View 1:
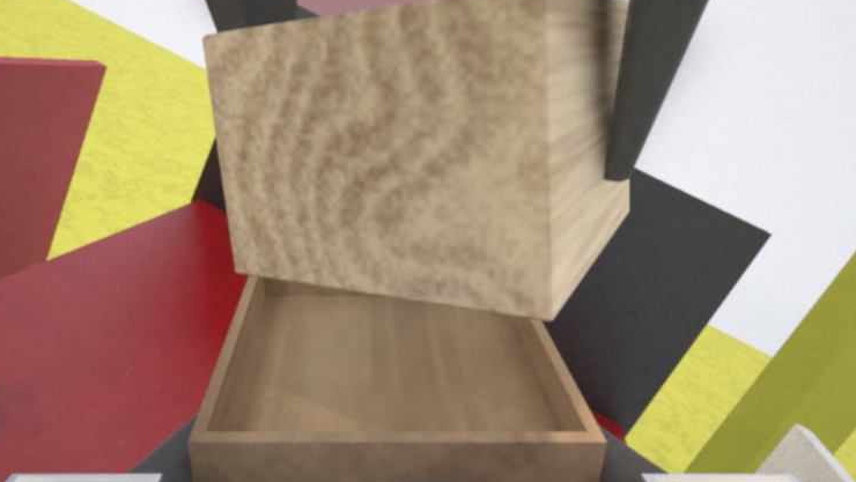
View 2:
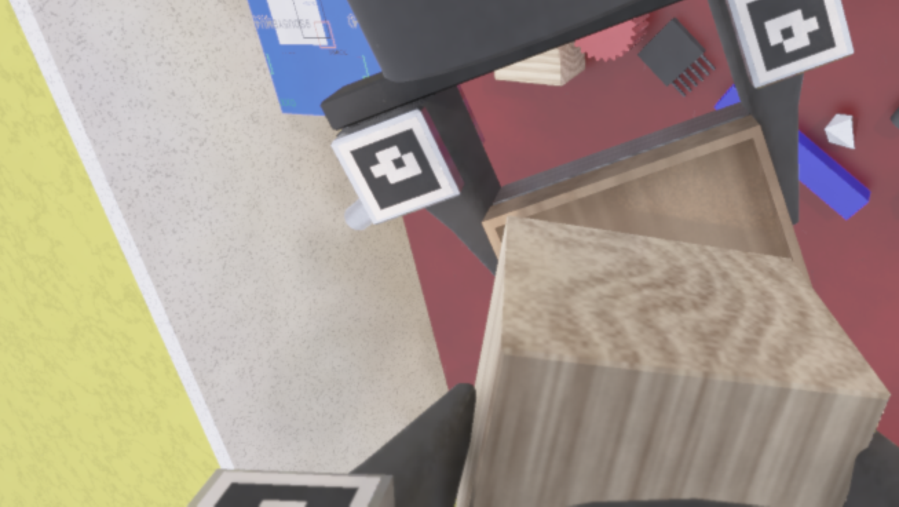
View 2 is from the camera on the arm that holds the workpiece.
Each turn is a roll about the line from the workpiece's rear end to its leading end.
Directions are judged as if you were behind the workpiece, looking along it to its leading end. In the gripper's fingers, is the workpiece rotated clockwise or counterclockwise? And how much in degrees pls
clockwise, 11°
